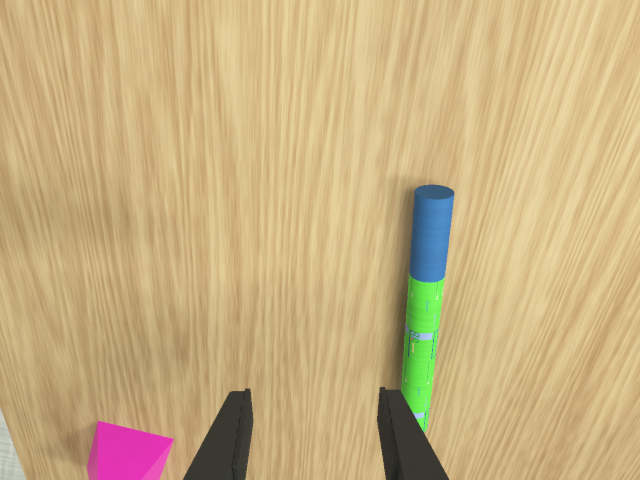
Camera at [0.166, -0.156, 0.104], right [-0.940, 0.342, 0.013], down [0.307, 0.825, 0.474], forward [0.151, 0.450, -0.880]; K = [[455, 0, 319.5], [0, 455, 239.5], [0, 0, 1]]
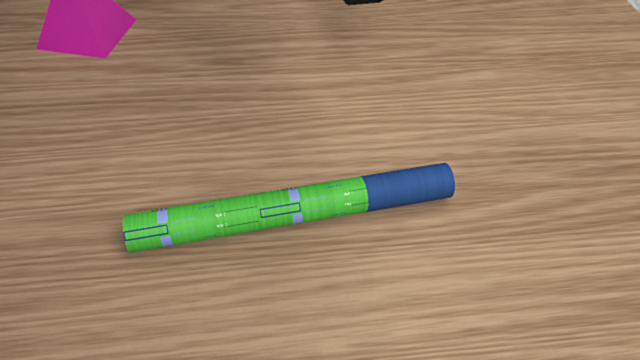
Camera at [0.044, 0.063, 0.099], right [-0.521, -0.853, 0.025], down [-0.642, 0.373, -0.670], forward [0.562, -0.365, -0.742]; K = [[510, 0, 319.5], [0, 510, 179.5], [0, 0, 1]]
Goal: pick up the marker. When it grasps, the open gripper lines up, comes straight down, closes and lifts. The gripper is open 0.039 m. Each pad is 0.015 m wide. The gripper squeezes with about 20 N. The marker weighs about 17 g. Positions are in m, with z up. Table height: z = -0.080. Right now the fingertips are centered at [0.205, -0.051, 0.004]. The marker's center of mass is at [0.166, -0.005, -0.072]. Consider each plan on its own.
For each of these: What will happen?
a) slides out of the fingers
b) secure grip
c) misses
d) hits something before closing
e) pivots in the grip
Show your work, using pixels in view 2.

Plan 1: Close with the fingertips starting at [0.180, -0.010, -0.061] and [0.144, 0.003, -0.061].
Open fingertips: [290, 162] and [308, 233]
Their height above the table: 0.019 m
Way in: clear.
Between the pads: nothing. They close 0.003 m short of it.
Answer: c

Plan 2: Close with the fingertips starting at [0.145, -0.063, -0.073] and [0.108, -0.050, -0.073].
Open fingertips: [432, 187] and [465, 259]
Their height above the table: 0.007 m
Way in: a finger hits the marker at [420, 173].
Answer: d

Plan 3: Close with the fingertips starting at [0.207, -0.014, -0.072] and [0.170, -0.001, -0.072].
Open fingertips: [272, 140] and [283, 201]
Their height above the table: 0.008 m
Way in: a finger hits the marker at [299, 193].
Answer: d
